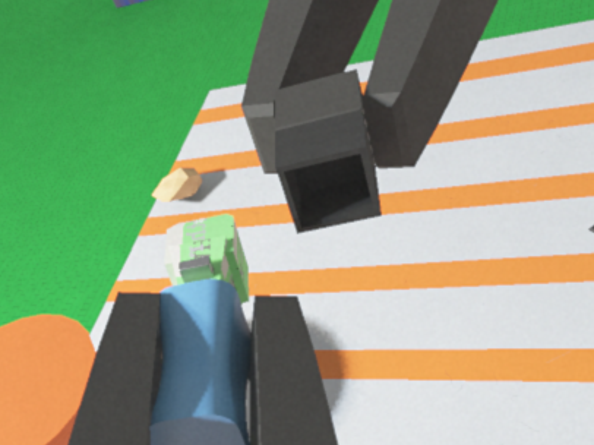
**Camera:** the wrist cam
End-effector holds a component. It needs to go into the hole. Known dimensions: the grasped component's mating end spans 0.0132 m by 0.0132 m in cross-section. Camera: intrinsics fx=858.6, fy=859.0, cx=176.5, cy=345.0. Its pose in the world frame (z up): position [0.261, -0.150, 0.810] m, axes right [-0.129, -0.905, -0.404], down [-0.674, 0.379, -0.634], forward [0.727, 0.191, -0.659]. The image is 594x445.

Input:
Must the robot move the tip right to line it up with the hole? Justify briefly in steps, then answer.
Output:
Tip at (208, 237), hole at (329, 192)
Gap along the axis ≈ 0.5 mm
Pushed straight in, it lands at (208, 235)
Its miss has a component of 120.3 px left
Scale that way ≈ 5.15 px/mm
Offset = 120.3 / 5.15 = 23.4 mm
Final answer: yes
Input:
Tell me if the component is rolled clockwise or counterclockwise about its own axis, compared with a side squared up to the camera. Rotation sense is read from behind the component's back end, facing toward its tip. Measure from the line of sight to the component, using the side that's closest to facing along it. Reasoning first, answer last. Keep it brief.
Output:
Across its tip, its midline runs from (185, 242) to (232, 232)
Square to the camera, that would run from (184, 236) to (233, 237)
So it's rolled about 16° counterclockwise
Final answer: counterclockwise
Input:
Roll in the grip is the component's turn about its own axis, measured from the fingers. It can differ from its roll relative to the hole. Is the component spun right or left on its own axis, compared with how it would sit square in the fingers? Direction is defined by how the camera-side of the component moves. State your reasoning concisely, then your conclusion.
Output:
Across its tip, its midline runs from (185, 242) to (232, 232)
Square in the fingers, that would run from (184, 236) to (233, 237)
So it's rolled about 16° left
Final answer: left
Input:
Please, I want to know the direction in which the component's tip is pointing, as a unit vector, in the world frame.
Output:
[0.98, -0.18, -0.02]
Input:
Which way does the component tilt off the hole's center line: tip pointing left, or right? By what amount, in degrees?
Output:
left, 2 degrees
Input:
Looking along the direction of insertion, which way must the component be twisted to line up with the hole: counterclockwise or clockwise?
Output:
counterclockwise
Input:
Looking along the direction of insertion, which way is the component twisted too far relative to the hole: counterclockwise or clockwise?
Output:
clockwise
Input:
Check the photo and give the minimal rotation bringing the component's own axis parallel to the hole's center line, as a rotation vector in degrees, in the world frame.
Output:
[0, -1, -3]
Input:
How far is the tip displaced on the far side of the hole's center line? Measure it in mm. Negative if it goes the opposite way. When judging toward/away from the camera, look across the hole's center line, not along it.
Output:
10.6
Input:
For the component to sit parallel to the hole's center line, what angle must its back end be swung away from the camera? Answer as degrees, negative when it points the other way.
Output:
2
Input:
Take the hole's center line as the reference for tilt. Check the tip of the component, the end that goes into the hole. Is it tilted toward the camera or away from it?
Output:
Away from it
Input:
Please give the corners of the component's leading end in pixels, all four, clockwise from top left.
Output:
(178, 223), (226, 213), (238, 250), (192, 259)
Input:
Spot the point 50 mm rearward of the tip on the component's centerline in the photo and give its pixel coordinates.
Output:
(203, 434)
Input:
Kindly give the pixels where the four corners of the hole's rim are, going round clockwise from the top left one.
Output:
(283, 171), (360, 153), (374, 212), (301, 228)
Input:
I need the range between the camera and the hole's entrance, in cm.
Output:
16.8 cm
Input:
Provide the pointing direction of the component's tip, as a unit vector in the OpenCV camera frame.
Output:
[0.04, -0.72, 0.69]
